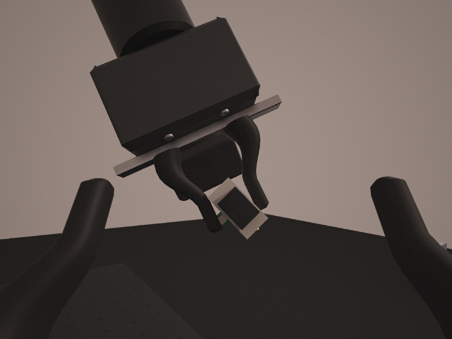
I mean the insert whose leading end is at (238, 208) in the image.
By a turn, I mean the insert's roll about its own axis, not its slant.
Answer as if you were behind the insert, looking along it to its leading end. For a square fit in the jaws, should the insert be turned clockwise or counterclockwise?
counterclockwise
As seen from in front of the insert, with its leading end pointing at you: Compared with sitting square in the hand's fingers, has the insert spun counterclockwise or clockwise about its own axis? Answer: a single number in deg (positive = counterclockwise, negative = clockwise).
+18.8
